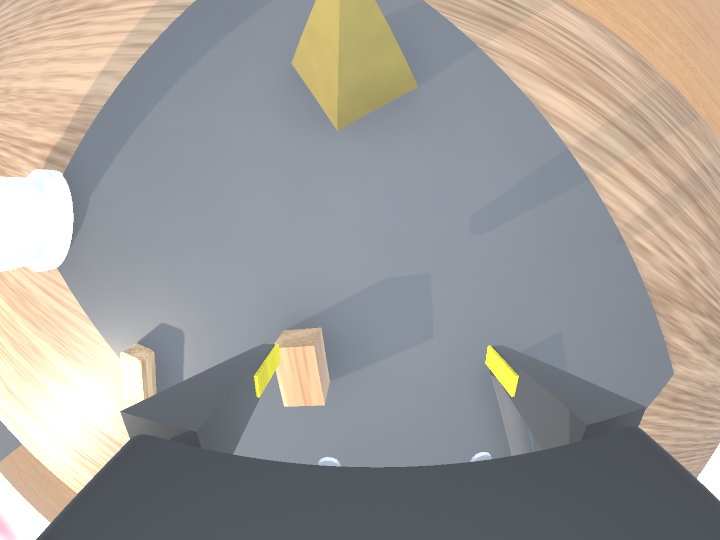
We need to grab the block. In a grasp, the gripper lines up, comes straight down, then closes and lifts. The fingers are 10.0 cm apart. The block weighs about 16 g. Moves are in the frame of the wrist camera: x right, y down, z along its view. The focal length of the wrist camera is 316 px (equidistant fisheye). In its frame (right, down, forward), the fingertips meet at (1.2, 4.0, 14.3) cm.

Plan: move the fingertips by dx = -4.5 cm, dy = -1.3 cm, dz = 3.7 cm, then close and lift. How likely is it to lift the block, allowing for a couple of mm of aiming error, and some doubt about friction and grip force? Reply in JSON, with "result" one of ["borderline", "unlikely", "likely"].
{"result": "unlikely"}

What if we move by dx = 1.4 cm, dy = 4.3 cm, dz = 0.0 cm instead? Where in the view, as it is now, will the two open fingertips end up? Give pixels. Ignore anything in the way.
(311, 433) and (501, 428)

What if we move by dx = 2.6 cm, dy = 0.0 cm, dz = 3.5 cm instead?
(339, 338) and (503, 337)

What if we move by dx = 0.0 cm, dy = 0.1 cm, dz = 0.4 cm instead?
(281, 353) and (483, 354)

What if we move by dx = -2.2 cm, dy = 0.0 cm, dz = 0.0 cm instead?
(236, 350) and (442, 357)

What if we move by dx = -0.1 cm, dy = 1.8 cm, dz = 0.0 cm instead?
(280, 388) and (481, 389)

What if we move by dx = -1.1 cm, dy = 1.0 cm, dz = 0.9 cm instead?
(264, 366) and (458, 369)

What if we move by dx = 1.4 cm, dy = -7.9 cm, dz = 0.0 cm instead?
(309, 186) and (512, 194)
